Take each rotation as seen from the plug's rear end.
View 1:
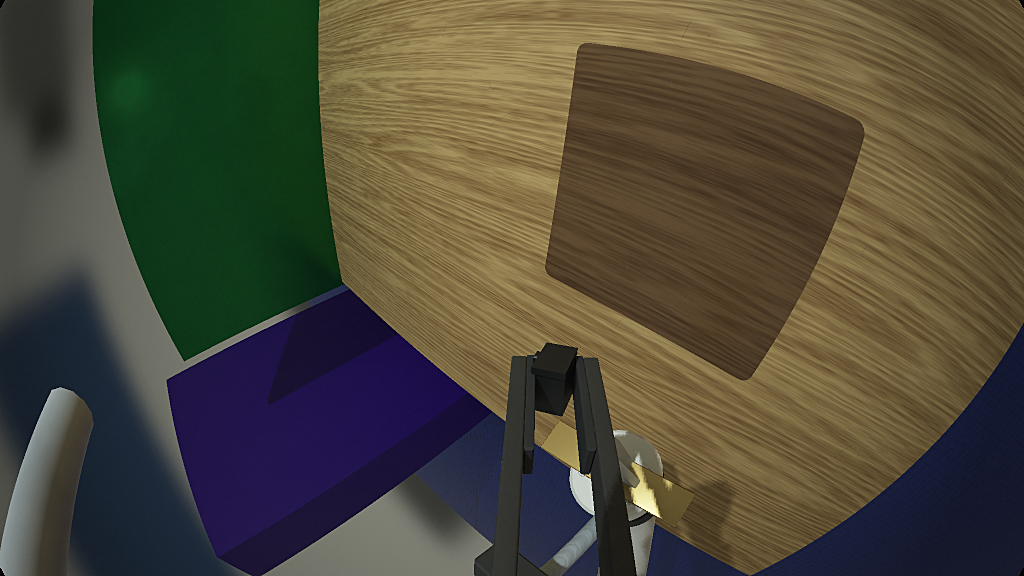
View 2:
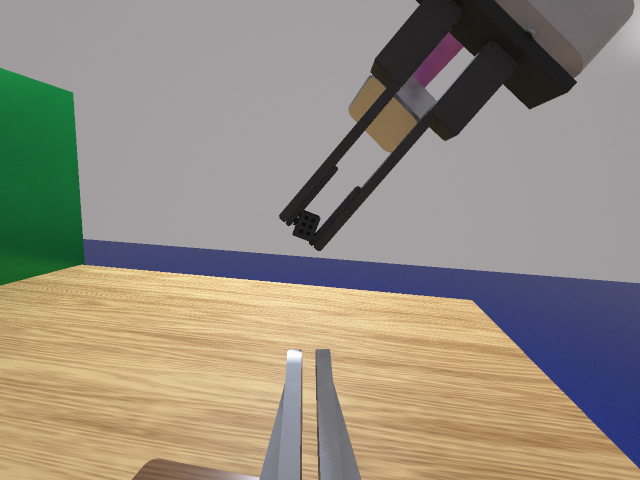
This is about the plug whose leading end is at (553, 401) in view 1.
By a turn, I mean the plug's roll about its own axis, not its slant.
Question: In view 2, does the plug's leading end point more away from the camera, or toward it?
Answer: Toward

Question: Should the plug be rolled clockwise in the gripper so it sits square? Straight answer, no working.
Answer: No
